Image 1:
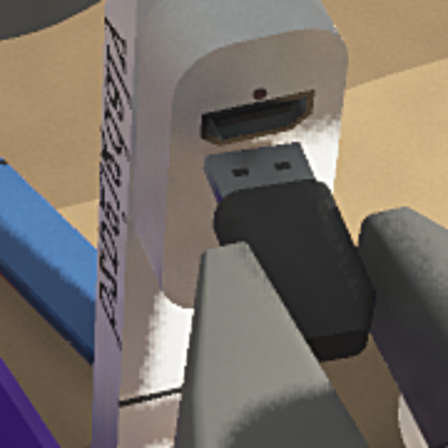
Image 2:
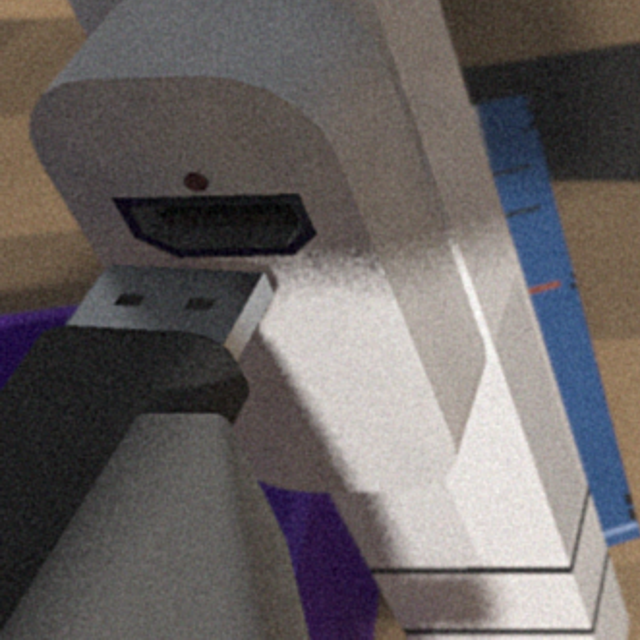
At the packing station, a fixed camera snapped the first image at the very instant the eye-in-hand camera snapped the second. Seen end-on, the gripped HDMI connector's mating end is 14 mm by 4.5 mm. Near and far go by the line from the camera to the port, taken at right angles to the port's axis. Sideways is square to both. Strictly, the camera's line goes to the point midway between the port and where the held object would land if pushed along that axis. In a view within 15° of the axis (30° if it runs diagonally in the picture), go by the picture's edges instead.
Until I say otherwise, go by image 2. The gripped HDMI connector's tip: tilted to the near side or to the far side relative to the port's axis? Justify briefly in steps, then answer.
If it were straight, the gripped HDMI connector would be seen about 52° from end-on
It's seen about 55° from end-on
Its back end leans 55 - 52 = 3° to the far side, so its tip points to the near side
Answer: near side

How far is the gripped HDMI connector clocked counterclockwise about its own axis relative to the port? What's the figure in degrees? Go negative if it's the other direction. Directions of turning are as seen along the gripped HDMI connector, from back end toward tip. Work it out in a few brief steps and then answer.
Across its tip, its midline runs from (119, 279) to (273, 288)
Matched to the port, that would run from (121, 282) to (271, 285)
So it's rolled about 3° clockwise
Answer: -3

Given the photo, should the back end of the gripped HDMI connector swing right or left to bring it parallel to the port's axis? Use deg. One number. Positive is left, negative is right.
-1

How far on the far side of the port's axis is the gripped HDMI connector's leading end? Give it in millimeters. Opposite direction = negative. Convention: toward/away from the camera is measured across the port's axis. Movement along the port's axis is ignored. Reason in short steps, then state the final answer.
Image 2: tip at (196, 283), port at (220, 226)
Image 1: tip at (250, 158), port at (256, 119)
Let g be the gap along the axis, d the offset away from image 2's camera, and s the offset to the right in image 2
s ≈ 0.6 mm
In image 2 it looks 5.4 mm out along the axis: 0.76 g + 0.65 d = 5.4
In image 1 it looks -3.2 mm across the axis (right is positive): -0.88 d + 0.48 s = -3.2
Solving: g = 3.7 mm, d = 4.0 mm
Answer: 4.0
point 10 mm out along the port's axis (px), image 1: (282, 169)
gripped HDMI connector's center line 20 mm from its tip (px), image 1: (295, 264)
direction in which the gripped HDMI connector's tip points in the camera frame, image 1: [-0.26, -0.70, 0.67]
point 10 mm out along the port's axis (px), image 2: (173, 308)
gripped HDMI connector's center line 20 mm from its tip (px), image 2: (81, 472)
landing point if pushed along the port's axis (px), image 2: (212, 255)
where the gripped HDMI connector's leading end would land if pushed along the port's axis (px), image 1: (241, 140)

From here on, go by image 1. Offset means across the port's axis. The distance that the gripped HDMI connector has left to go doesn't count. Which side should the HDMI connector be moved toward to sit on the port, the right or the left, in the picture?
right

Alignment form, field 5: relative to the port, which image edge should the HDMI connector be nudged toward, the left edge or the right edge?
Right edge
